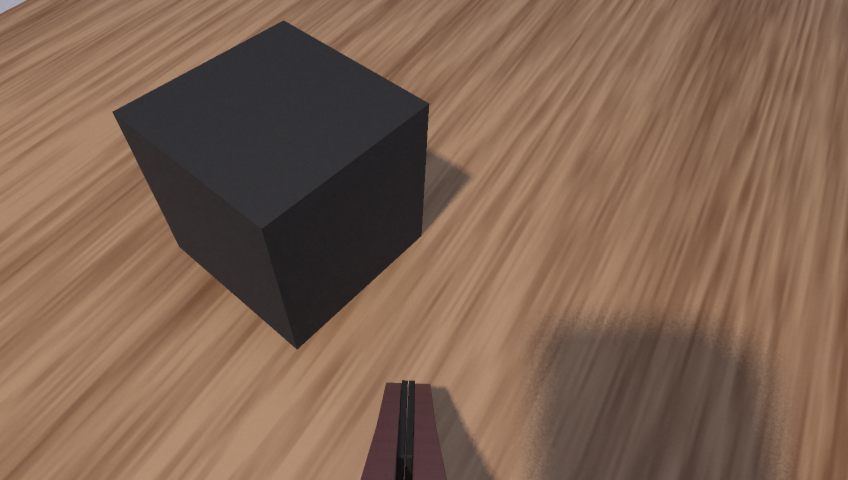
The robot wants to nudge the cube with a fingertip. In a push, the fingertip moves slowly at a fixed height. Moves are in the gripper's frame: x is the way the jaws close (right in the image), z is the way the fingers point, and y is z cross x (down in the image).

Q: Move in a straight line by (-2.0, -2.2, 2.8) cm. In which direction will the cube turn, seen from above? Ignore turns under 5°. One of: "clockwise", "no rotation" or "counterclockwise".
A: no rotation
